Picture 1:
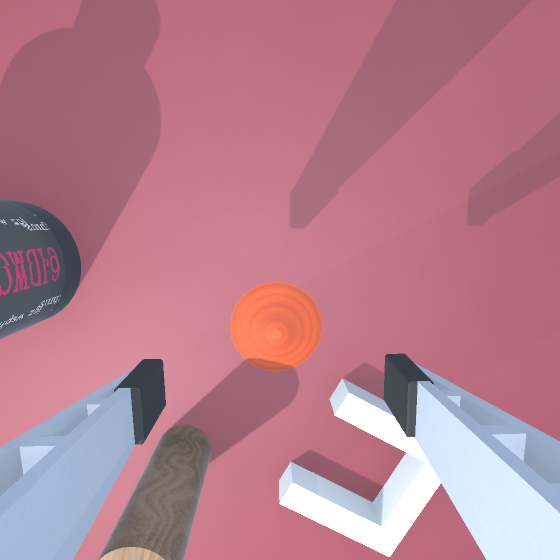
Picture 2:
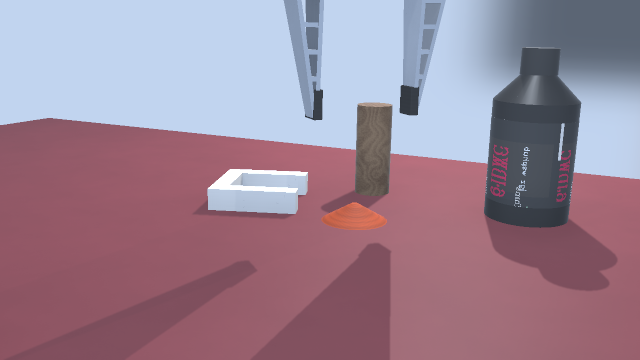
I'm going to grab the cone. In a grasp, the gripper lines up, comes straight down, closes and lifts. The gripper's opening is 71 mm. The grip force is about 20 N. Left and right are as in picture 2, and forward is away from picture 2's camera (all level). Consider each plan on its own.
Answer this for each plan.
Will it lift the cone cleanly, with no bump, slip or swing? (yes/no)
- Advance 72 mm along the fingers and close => no
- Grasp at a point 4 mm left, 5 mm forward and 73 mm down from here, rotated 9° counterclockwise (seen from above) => no
